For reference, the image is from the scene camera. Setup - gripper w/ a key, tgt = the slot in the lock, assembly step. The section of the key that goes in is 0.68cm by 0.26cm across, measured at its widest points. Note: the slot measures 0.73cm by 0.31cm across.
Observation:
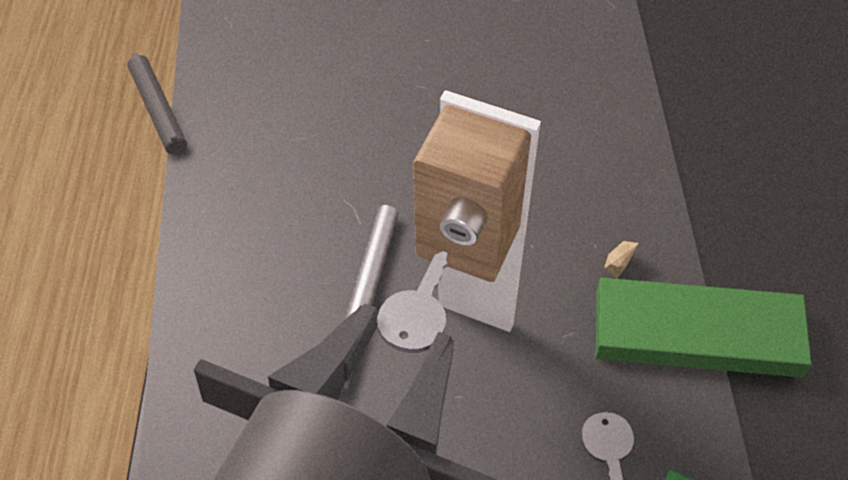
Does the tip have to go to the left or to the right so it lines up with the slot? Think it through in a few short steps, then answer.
Tip at (445, 254), slot at (457, 232)
Gap along the axis ≈ 12.6 mm
Pushed straight in, it lands at (456, 231)
Its miss has a component of 1.9 px to the left
Scale that way ≈ 2.33 px/mm
Offset = 1.9 / 2.33 = 0.8 mm
So: right

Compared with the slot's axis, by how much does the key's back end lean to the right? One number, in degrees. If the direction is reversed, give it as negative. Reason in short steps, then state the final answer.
Tip at (445, 254)
30 mm back along its center line: (417, 309)
If it were straight, that would be at (416, 310)
The difference has a component of 0.3 px to the right
At about 2.45 px/mm, that's 0.3 / 2.45 = 0.1 mm
Its back end leans asin(0.1 / 30) = 0° that way
So: 0

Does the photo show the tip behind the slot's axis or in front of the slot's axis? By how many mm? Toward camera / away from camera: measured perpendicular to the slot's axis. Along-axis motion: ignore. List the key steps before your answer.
Tip at (445, 254), slot at (457, 232)
Gap along the axis ≈ 12.6 mm
Pushed straight in, it lands at (456, 231)
Its miss has a component of 0.7 px toward the viewer
Scale that way ≈ 1.21 px/mm
Offset = 0.7 / 1.21 = 0.6 mm
So: in front, 0.6 mm

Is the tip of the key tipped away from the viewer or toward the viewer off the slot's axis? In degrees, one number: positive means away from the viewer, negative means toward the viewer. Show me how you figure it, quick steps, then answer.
If it were straight, the key would be seen about 60° from end-on
It's seen about 57° from end-on
Its back end leans 60 - 57 = 3° toward the viewer, so its tip points away from the viewer
So: +3
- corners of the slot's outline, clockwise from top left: (450, 227), (465, 233), (465, 237), (450, 231)
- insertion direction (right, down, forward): [0.40, -0.77, 0.50]
